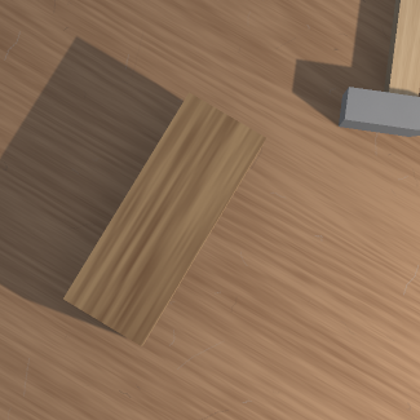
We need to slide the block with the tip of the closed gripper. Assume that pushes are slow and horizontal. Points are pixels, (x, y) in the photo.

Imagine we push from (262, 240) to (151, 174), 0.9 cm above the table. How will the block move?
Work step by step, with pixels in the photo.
In the photo, it goes mostly left.
The center of mass is at (165, 221).
The push's line passes above the center of mass.
Pushing left, above the center of mass, turns it counterclockwise.
Answer: It slides, and turns counterclockwise by about 40° (seen from above).
